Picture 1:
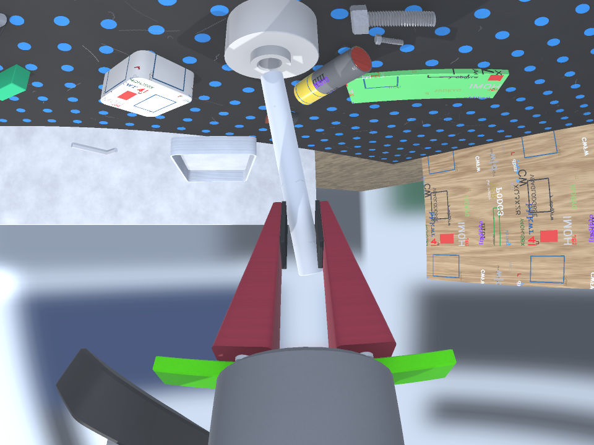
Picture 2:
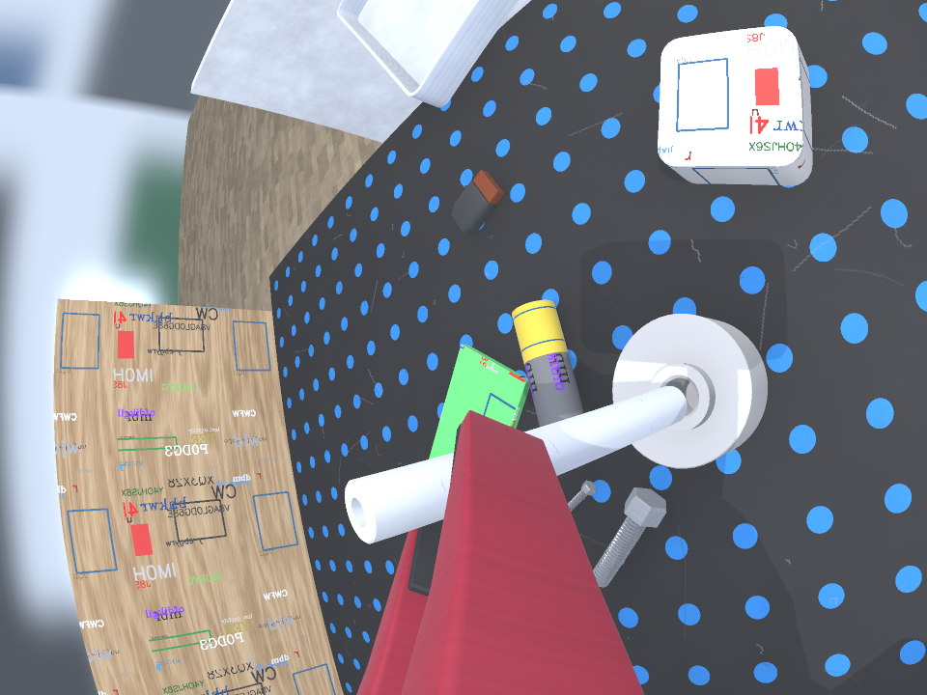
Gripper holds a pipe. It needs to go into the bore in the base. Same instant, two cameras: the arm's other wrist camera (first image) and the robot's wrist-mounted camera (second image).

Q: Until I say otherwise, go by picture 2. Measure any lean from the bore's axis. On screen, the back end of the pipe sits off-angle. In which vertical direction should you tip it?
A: Up

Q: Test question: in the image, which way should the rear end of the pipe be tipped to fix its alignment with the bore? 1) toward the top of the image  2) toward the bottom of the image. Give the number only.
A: 1

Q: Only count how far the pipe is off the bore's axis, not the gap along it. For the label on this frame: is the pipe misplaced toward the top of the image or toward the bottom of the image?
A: Bottom

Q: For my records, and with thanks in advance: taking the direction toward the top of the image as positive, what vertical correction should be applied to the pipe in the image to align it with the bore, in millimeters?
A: +1.9 mm

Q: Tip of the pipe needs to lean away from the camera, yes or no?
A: Yes

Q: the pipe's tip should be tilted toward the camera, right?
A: no

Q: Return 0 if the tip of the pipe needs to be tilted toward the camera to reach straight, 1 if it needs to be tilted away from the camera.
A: 1
